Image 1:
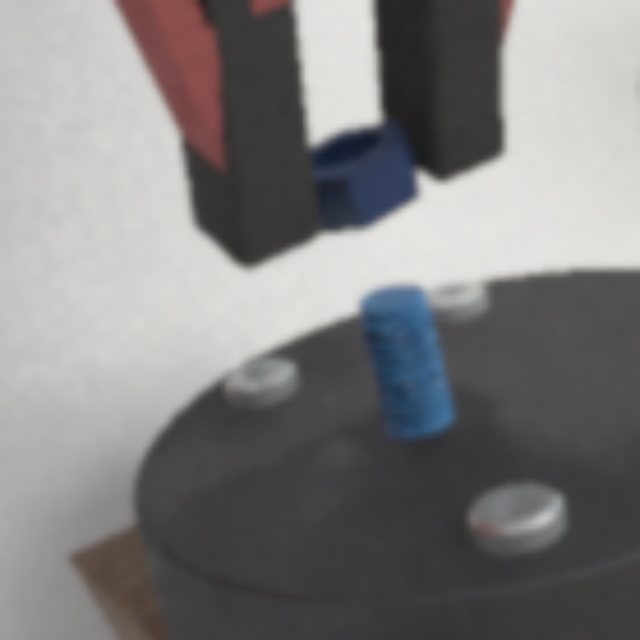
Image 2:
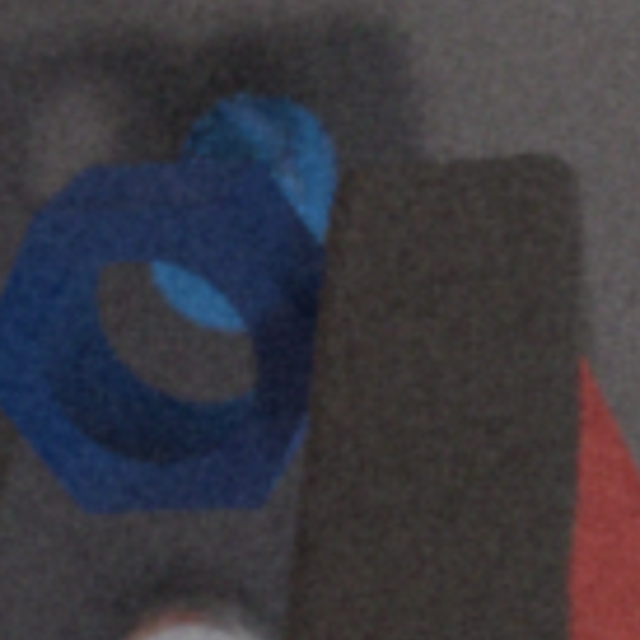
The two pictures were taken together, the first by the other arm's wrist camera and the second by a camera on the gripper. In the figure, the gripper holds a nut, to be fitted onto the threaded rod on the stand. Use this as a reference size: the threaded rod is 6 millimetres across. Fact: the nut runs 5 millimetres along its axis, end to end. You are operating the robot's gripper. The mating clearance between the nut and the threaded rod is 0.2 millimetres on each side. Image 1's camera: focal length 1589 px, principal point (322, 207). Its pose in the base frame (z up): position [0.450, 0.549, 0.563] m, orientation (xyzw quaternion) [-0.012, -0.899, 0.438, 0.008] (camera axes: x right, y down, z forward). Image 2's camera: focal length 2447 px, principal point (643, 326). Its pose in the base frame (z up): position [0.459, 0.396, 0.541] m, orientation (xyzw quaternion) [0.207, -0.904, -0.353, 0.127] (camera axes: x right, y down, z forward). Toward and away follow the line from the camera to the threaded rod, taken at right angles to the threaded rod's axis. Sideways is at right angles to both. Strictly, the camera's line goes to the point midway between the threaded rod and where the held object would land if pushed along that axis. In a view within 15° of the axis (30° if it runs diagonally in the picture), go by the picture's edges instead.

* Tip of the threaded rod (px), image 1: (390, 294)
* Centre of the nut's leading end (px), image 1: (364, 206)
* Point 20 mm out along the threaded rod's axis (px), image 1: (337, 60)
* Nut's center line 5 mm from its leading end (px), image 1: (343, 151)
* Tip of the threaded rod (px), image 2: (230, 252)
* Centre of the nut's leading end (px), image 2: (196, 306)
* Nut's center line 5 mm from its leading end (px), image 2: (150, 362)
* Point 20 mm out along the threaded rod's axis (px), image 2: (153, 467)
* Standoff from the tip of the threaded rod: 7.7 mm
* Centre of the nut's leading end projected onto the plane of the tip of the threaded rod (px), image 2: (222, 236)
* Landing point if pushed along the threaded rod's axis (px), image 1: (385, 294)

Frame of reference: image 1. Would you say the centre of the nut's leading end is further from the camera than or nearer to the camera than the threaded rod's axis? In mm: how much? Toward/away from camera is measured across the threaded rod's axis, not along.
Further, 0.4 mm

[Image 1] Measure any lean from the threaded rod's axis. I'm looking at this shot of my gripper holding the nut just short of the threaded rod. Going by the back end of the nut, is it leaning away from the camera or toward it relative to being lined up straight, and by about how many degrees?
Toward the camera, 5.1°

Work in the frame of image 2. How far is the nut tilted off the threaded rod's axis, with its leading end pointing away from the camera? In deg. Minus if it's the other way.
-5.0
